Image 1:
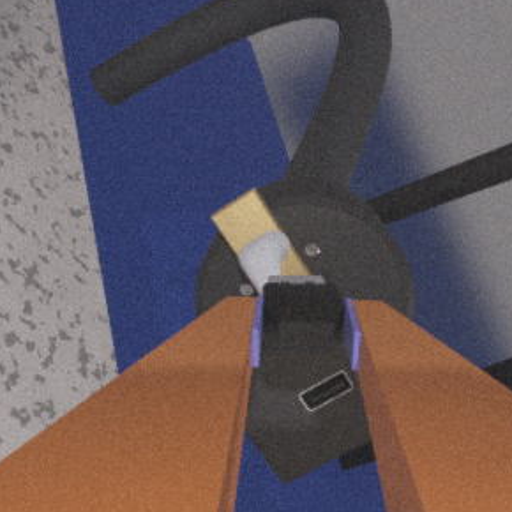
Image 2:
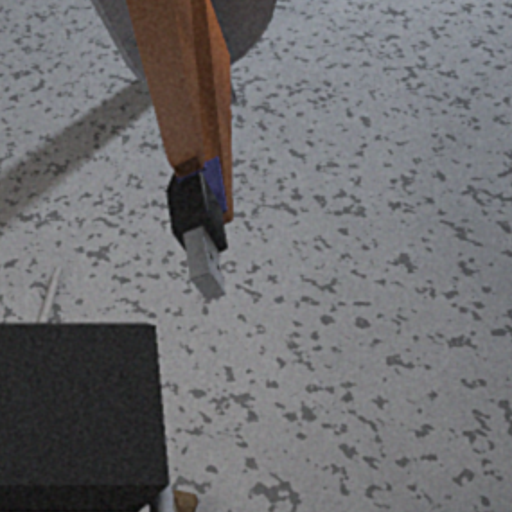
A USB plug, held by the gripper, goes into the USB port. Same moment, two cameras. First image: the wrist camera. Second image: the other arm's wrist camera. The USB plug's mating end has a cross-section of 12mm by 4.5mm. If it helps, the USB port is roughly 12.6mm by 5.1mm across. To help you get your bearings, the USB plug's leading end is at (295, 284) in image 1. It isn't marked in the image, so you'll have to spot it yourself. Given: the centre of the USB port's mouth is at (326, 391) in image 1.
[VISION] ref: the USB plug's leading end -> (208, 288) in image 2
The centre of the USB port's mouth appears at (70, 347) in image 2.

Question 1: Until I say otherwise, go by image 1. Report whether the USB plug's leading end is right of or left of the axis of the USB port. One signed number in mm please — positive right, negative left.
-5.1
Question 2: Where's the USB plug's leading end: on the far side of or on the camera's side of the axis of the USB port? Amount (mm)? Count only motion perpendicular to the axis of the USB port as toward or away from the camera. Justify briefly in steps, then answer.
Image 1: tip at (295, 284), USB port at (326, 391)
Image 2: tip at (208, 288), USB port at (70, 347)
Let g be the gap along the axis, d the offset away from image 1's camera, and s the offset to the right in image 1
s ≈ -5.1 mm
In image 1 it looks -23.9 mm out along the axis: 0.46 g + 0.89 d + 0.03 s = -23.9
In image 2 it looks 12.4 mm out along the axis: 0.9 g - 0.18 d + 0.41 s = 12.4
Solving: g = 9.8 mm, d = -31.7 mm
Answer: 31.7 mm to the camera's side
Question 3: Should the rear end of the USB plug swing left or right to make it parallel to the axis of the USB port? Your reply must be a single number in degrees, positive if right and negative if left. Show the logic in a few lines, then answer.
Tip at (295, 284)
20 mm back along its center line: (302, 317)
If it were straight, that would be at (296, 315)
The difference has a component of 5.7 px right
At about 5.22 px/mm, that's 5.7 / 5.22 = 1.1 mm
Its rear end leans asin(1.1 / 20) = 3° that way, so its tip points left
Answer: -3
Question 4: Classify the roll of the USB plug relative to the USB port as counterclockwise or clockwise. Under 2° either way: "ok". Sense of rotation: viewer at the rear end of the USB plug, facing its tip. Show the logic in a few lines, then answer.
Across its tip, its midline runs from (268, 284) to (322, 285)
Matched to the USB port, that would run from (272, 298) to (318, 270)
So it's rolled about 34° clockwise
Answer: clockwise
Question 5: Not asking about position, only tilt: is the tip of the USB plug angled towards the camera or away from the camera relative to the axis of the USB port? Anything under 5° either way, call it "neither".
neither
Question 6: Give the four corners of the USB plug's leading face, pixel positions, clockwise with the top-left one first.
(268, 274), (322, 275), (321, 294), (268, 294)
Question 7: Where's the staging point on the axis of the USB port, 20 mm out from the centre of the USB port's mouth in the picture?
(331, 433)
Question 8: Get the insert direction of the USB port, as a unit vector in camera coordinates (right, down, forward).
[0.04, -0.29, 0.96]
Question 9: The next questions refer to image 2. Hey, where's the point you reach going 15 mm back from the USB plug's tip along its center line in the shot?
(199, 231)
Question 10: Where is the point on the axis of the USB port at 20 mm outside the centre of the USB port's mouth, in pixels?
(69, 274)
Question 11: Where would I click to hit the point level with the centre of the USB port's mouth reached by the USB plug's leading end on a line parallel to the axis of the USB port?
(213, 326)
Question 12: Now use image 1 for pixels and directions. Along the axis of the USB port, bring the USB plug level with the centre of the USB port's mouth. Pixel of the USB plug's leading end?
(294, 272)
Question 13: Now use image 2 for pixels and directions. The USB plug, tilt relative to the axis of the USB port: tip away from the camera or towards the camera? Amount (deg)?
3° away
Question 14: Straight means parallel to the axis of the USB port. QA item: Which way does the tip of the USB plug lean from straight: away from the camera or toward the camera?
The tip leans 3° away from the camera.
